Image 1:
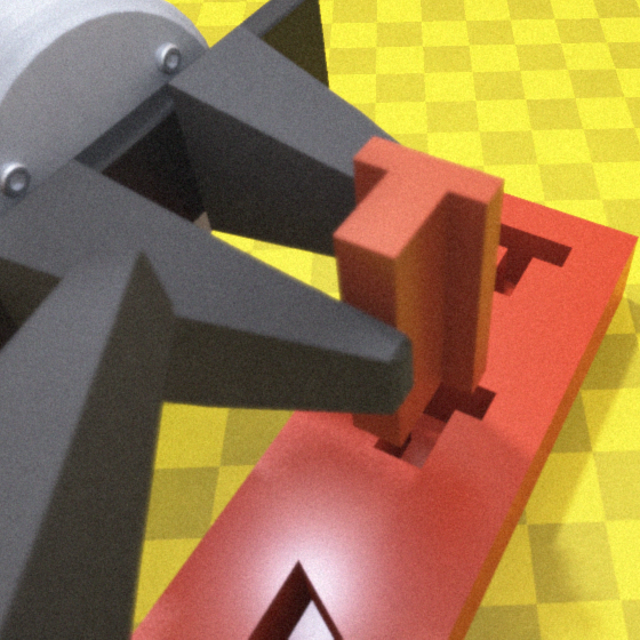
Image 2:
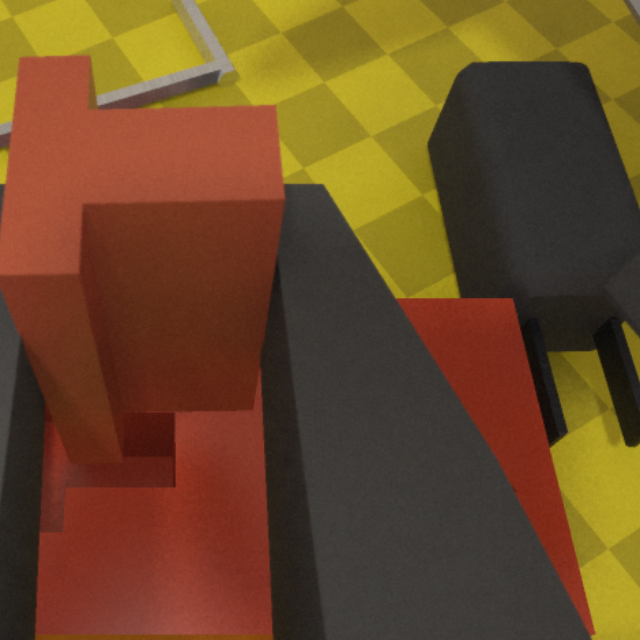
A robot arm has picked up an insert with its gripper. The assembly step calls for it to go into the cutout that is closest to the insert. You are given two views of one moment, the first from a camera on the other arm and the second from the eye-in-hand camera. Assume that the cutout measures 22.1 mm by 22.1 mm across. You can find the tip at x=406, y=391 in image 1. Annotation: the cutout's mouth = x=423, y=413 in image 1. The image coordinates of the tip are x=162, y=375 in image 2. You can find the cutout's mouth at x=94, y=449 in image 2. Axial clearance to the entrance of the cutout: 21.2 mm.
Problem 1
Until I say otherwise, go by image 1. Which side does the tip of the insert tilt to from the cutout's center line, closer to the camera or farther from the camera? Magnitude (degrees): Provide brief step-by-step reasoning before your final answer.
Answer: If it were straight, the insert would be seen about 34° from end-on
It's seen about 36° from end-on
Its back end leans 36 - 34 = 2° farther from the camera, so its tip points closer to the camera
Answer: 2° closer
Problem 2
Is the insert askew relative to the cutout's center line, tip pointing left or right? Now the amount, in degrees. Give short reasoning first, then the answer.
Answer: Tip at x=406, y=391
30 mm back along its center line: x=404, y=266
If it were straight, that would be at x=400, y=272
The difference has a component of 4.2 px right
At about 6.99 px/mm, that's 4.2 / 6.99 = 0.6 mm
Its back end leans asin(0.6 / 30) = 1° that way, so its tip points left
Answer: 1° left
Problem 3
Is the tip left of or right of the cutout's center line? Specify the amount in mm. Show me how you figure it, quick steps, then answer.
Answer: Tip at x=406, y=391, cutout at x=423, y=413
Gap along the axis ≈ 21.2 mm
Pushed straight in, it lands at x=409, y=453
Its miss has a component of 15.3 px left
Scale that way ≈ 5.14 px/mm
Offset = 15.3 / 5.14 = 3.0 mm
Answer: 3.0 mm left
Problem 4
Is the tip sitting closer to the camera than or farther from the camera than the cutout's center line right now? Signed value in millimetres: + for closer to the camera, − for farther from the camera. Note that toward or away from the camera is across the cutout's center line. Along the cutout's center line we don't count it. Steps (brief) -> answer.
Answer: Image 1: tip at x=406, y=391, cutout at x=423, y=413
Image 2: tip at x=162, y=375, cutout at x=94, y=449
Let g be the gap along the axis, d the offset away from image 1's camera, and s the offset to the right in image 1
s ≈ -3.0 mm
In image 1 it looks 3.9 mm out along the axis: 0.54 g + 0.84 d + 0.01 s = 3.9
In image 2 it looks 9.3 mm across the axis (right is positive): -0.95 d - 0.3 s = 9.3
Solving: g = 21.0 mm, d = -8.8 mm
Answer: 8.8
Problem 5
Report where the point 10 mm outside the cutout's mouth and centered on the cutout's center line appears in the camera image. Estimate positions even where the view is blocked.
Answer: x=422, y=385
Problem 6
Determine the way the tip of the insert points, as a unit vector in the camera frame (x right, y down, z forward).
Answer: [-0.02, 0.68, 0.73]
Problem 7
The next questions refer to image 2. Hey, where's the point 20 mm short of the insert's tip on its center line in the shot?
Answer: x=155, y=295
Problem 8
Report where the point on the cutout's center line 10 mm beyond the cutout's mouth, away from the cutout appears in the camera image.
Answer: x=89, y=423
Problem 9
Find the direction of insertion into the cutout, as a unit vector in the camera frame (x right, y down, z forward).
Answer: [0.00, 0.53, 0.85]
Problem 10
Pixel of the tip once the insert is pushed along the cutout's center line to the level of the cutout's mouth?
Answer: x=161, y=436
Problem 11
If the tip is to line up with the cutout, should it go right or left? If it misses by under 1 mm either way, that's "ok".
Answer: Left
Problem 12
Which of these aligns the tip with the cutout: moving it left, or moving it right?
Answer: Left
